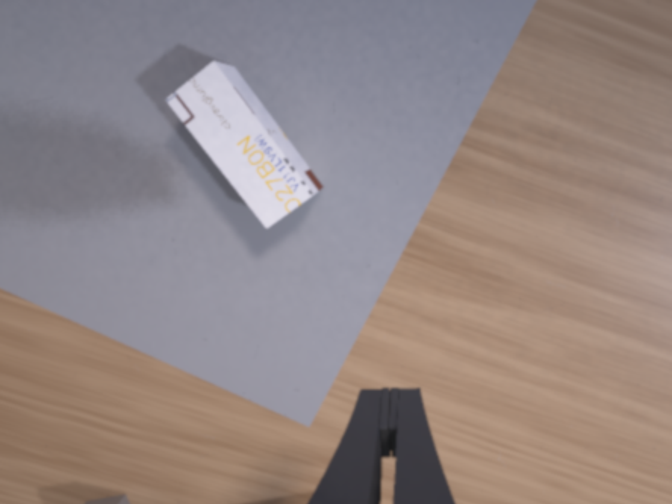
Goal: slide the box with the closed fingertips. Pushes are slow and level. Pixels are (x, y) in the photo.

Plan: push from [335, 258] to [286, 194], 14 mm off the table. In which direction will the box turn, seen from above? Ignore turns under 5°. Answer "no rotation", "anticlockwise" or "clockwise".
no rotation
